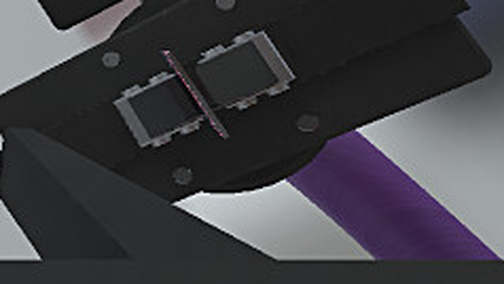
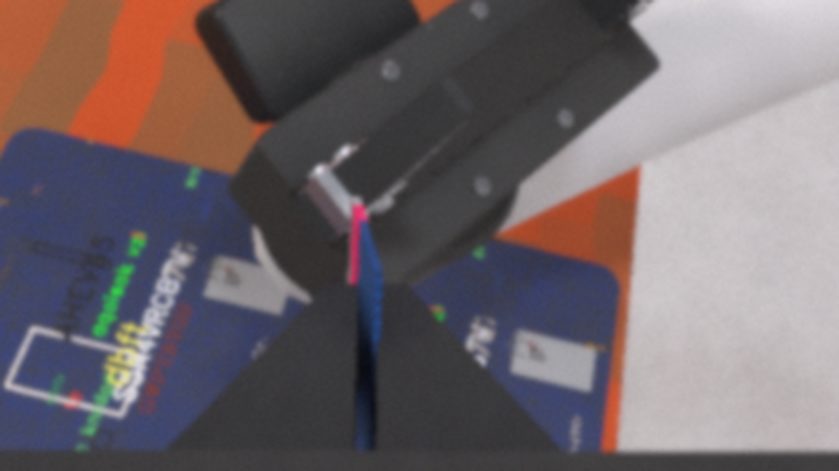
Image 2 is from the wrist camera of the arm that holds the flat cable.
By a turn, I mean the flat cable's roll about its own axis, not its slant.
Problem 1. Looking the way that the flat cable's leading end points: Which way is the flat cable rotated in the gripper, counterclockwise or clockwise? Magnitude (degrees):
clockwise, 2°

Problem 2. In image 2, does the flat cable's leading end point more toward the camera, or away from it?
away
